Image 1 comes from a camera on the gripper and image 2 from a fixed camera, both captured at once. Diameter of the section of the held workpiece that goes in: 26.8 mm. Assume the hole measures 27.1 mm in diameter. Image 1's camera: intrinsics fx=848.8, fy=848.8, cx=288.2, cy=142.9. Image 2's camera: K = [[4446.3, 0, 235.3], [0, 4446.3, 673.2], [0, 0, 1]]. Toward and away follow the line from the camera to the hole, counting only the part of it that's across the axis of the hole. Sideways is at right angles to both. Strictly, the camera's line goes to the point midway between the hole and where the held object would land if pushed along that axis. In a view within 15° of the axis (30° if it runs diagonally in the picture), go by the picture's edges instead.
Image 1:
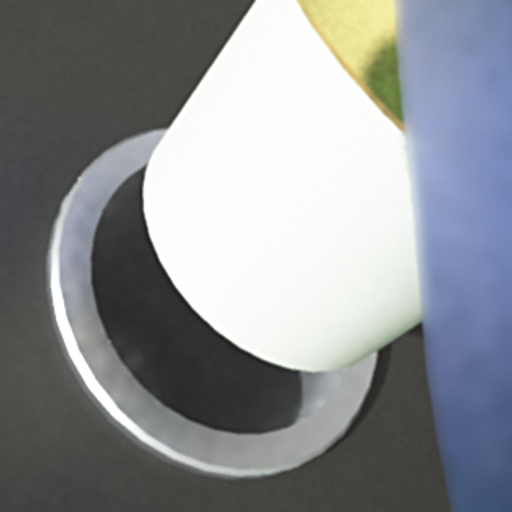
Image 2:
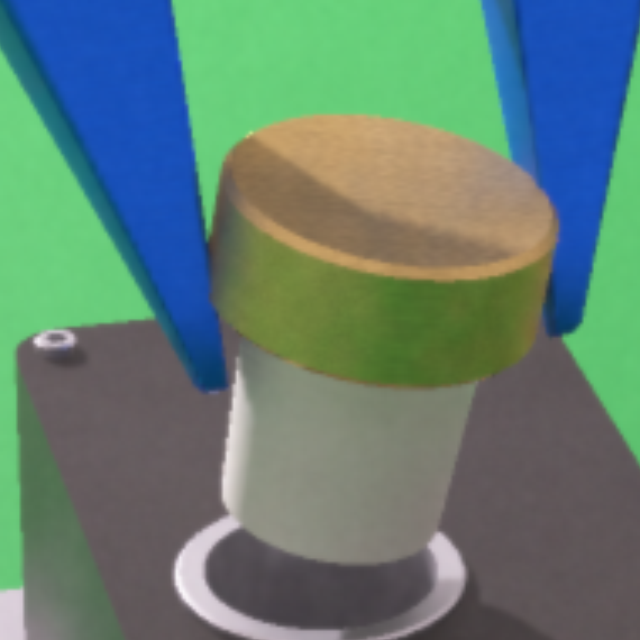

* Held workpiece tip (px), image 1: (278, 233)
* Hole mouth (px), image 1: (233, 282)
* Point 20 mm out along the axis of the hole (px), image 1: (360, 181)
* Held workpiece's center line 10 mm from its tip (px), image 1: (347, 164)
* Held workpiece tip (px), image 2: (330, 505)
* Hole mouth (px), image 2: (320, 569)
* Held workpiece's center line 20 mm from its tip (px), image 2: (360, 352)
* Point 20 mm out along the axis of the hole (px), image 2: (321, 415)
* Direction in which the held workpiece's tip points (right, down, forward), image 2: [-0.15, 0.83, 0.54]
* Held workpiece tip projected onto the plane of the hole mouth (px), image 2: (329, 567)
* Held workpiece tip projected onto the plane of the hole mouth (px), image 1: (232, 270)
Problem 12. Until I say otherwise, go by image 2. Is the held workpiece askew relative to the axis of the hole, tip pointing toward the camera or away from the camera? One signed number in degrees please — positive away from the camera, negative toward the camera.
1
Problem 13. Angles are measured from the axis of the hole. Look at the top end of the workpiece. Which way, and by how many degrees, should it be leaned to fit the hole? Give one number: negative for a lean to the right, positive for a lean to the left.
+9°
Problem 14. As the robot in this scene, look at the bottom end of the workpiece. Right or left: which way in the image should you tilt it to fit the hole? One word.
right
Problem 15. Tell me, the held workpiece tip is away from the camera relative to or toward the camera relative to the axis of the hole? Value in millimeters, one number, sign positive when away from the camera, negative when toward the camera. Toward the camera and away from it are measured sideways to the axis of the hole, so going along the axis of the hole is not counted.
0.4
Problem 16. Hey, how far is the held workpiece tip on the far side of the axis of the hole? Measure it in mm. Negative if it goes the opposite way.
0.4
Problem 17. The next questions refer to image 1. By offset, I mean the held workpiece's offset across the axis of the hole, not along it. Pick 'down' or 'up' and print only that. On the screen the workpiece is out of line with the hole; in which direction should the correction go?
down
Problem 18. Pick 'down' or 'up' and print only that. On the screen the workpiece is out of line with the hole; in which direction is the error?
up
